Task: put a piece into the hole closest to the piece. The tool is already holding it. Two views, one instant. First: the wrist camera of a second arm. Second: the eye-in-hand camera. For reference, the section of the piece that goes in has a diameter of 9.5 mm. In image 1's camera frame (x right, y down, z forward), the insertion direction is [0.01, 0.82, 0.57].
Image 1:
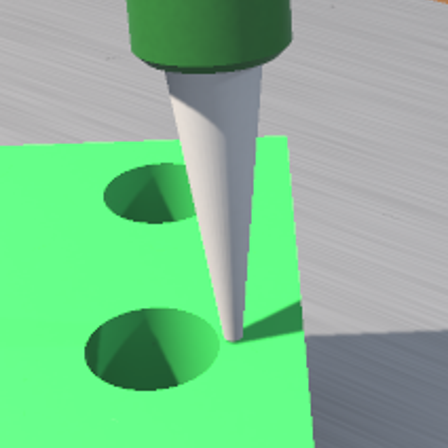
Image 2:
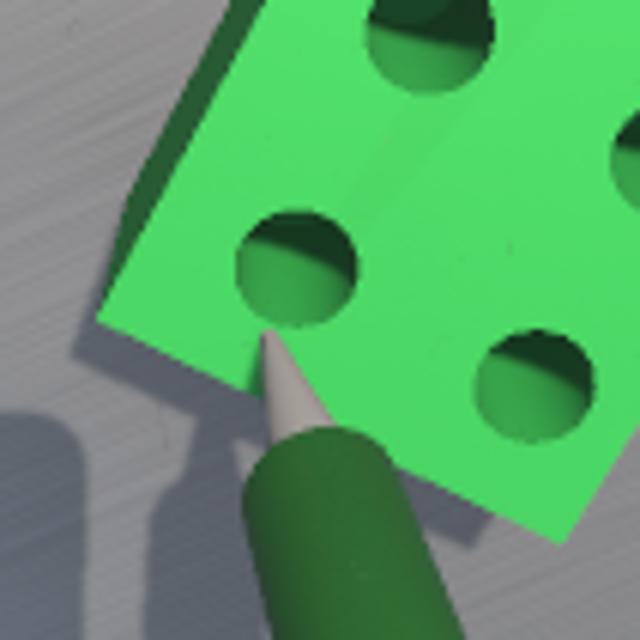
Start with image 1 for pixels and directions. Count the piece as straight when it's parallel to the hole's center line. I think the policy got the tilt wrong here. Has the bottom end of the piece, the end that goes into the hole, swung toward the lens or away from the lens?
toward
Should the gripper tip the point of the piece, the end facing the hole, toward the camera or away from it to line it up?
Away from it
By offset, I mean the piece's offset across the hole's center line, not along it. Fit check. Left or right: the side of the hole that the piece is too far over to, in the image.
Right
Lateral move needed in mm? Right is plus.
-8.3 mm
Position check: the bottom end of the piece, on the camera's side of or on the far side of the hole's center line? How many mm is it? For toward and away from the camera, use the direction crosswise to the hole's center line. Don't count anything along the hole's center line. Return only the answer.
0.5 mm to the far side
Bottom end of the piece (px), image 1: [233, 336]
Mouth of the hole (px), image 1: [152, 347]
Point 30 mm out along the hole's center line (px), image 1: [128, 82]
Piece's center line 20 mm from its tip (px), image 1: [219, 152]
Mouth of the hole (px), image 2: [296, 269]
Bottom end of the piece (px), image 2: [268, 336]
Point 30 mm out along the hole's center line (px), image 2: [301, 400]
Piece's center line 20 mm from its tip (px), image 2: [300, 434]
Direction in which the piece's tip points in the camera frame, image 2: [-0.16, -0.29, 0.95]
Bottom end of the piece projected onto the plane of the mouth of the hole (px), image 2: [268, 335]
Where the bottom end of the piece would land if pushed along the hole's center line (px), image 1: [233, 338]
